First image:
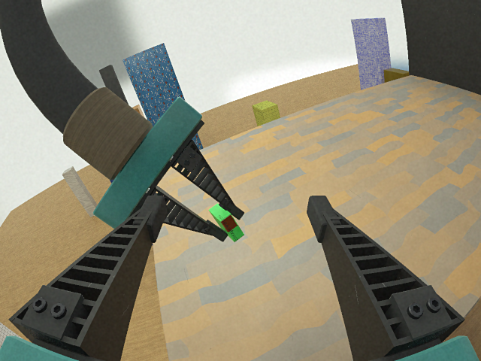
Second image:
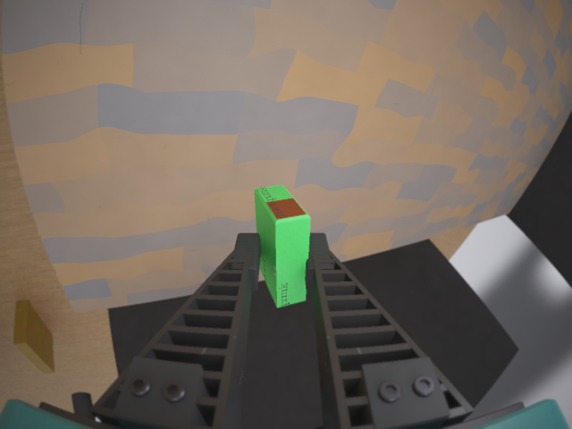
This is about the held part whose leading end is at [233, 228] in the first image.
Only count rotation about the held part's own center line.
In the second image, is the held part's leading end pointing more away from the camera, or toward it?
away

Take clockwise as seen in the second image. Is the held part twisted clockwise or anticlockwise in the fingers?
anticlockwise
